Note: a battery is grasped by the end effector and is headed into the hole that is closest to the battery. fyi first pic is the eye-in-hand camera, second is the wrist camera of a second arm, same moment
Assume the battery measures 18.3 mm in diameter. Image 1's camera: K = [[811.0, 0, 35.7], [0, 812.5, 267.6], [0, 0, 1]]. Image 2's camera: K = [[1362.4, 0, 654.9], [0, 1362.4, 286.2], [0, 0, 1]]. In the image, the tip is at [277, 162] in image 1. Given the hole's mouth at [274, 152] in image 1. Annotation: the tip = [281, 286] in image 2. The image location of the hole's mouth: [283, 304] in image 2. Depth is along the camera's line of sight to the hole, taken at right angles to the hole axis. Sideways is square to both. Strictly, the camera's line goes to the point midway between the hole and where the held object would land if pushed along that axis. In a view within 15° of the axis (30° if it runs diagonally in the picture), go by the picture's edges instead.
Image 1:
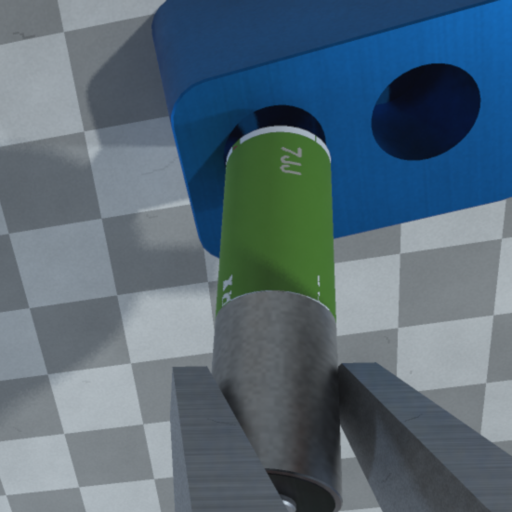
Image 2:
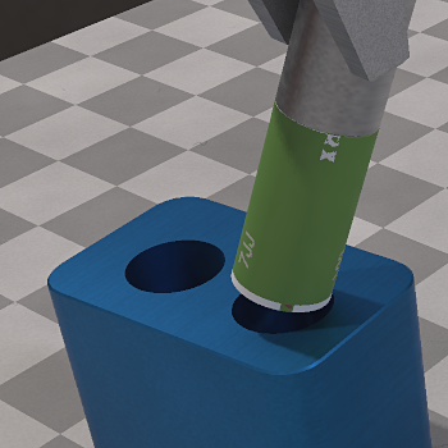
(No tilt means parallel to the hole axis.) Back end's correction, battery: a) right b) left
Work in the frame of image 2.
b

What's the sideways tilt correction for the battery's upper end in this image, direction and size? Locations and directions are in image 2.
Left, 21°
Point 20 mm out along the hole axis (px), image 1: [297, 204]
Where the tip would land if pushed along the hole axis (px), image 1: [273, 152]
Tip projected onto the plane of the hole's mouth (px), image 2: [284, 304]
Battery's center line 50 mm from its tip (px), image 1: [273, 403]

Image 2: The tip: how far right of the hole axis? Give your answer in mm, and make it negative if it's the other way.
0
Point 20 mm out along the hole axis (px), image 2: [267, 212]

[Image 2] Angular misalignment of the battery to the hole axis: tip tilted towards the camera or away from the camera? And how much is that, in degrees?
Towards, 1°

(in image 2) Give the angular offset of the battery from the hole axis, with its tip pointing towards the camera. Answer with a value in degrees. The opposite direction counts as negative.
1
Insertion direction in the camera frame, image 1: [0.05, -0.56, 0.83]

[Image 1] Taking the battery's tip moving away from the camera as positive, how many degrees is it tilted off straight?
-13°

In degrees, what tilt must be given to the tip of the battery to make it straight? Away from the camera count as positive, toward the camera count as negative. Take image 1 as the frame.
+13°
